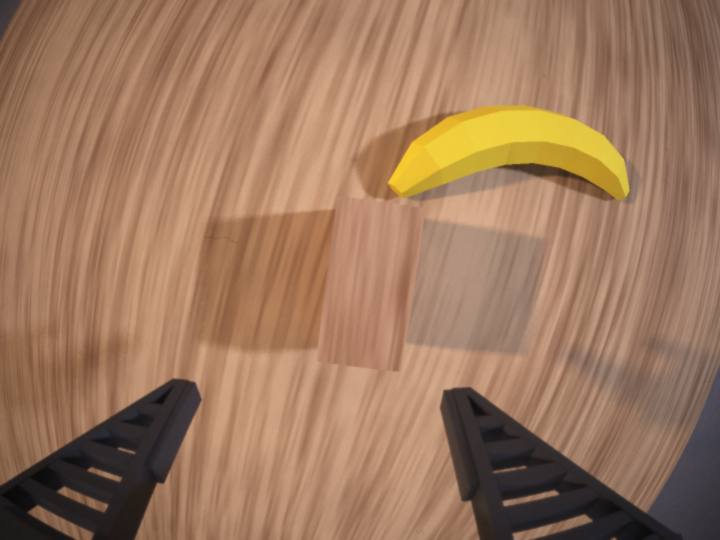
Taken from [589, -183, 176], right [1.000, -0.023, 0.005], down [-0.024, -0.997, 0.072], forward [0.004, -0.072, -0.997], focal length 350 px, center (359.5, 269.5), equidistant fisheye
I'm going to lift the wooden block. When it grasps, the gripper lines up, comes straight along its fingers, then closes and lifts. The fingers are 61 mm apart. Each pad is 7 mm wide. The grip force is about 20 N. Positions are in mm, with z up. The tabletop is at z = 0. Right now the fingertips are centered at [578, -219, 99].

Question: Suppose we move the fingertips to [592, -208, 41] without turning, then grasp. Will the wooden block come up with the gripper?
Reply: Yes

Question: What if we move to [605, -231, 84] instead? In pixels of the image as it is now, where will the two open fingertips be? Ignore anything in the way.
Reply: [310, 409] and [511, 402]

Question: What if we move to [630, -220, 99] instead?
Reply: [404, 395] and [607, 375]

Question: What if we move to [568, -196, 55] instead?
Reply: [217, 282] and [384, 284]

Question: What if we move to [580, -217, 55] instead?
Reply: [253, 338] and [420, 340]
